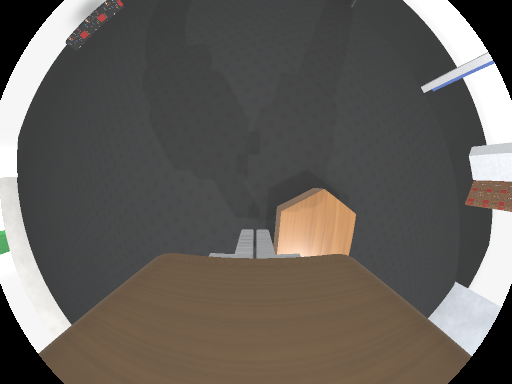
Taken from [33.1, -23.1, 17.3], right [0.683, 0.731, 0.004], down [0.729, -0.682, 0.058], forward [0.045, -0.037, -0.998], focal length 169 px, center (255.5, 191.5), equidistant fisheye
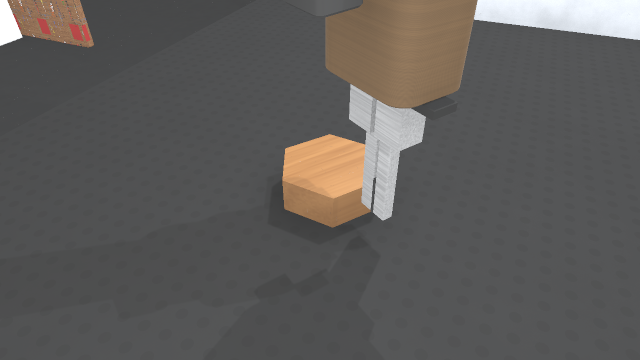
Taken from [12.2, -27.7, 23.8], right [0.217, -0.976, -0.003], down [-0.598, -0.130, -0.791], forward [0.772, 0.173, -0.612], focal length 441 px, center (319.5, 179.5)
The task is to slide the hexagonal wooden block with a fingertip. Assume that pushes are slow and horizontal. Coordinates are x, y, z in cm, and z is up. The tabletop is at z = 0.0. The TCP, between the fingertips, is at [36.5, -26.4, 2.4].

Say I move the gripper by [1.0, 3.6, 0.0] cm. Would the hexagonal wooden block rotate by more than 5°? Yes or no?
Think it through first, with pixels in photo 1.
The push goes from [255, 233] to [291, 215].
In photo 1, it goes mostly right.
The center of mass is at [313, 232].
The push's line passes above the center of mass.
Pushing right, above the center of mass, turns it clockwise.
Answer: Yes

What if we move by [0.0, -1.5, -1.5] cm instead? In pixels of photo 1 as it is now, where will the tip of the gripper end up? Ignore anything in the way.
[244, 238]

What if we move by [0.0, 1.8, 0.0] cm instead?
[269, 220]

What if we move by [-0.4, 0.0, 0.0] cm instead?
[252, 231]
